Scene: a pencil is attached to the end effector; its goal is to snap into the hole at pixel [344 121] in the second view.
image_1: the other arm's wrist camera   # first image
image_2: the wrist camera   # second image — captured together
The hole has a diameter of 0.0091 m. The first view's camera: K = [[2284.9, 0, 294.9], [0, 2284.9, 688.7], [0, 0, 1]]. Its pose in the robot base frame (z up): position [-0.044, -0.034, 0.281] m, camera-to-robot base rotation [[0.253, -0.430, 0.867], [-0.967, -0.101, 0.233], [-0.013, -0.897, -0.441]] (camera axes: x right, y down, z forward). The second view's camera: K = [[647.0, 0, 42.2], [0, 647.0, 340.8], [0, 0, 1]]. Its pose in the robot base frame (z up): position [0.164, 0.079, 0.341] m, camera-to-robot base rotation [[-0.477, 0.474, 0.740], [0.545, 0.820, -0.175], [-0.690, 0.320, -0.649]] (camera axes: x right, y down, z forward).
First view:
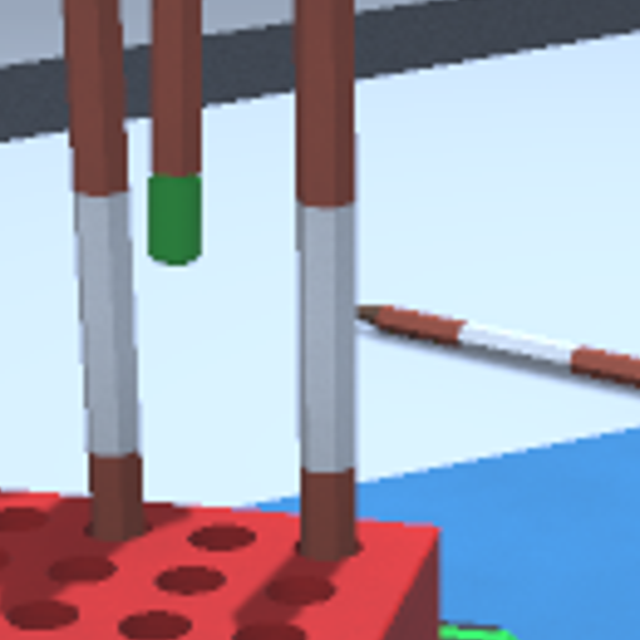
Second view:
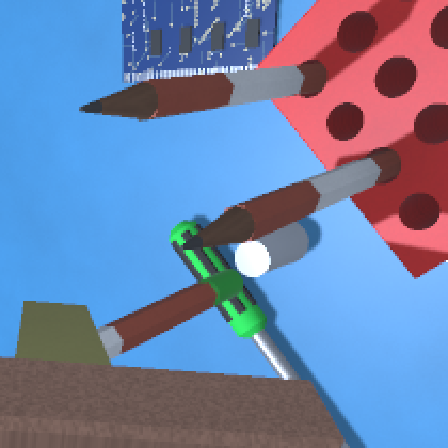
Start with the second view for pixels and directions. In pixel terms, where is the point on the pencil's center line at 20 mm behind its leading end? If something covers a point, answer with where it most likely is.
(186, 303)

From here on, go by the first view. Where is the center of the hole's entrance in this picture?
(222, 537)

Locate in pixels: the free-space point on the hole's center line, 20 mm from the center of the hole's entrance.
(217, 391)

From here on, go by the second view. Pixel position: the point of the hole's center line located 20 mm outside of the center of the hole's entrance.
(311, 130)

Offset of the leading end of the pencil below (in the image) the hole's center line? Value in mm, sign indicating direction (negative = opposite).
26.8

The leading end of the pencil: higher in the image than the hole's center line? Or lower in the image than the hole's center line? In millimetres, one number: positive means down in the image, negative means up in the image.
26.8

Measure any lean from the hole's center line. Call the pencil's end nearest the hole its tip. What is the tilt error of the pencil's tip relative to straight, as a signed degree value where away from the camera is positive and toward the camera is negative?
-3.8°

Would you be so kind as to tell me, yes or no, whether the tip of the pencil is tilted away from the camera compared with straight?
No

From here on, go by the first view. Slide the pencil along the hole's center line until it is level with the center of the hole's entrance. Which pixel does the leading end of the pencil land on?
(180, 436)

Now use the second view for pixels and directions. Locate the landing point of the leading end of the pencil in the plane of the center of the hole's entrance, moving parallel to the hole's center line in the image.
(278, 257)

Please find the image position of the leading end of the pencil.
(232, 281)

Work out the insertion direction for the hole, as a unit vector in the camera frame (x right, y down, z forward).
[0.69, -0.32, 0.65]

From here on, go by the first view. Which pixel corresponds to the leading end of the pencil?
(174, 261)

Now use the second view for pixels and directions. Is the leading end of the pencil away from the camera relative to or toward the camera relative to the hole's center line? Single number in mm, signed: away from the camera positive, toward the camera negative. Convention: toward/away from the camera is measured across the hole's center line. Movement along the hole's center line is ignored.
29.3

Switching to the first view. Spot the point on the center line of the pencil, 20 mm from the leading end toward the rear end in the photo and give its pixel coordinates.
(175, 116)

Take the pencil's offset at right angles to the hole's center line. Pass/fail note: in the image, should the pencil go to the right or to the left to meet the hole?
To the right

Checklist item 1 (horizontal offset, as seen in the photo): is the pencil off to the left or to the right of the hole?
Left

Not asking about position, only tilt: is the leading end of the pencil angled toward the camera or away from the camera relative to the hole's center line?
toward

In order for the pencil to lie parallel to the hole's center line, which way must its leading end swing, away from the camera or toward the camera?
away
